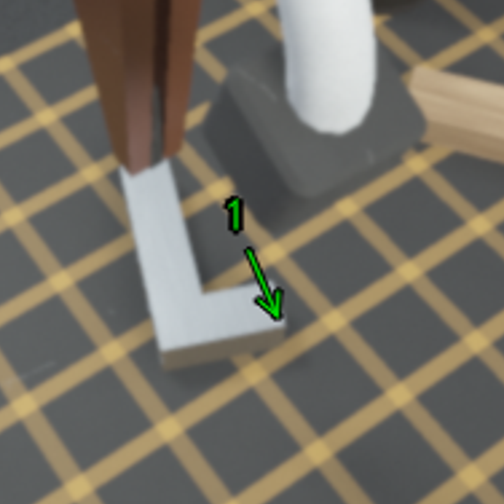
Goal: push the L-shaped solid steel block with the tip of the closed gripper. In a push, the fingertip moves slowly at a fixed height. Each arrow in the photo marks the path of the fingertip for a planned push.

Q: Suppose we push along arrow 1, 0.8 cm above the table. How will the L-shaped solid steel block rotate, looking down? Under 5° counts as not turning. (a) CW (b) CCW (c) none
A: a
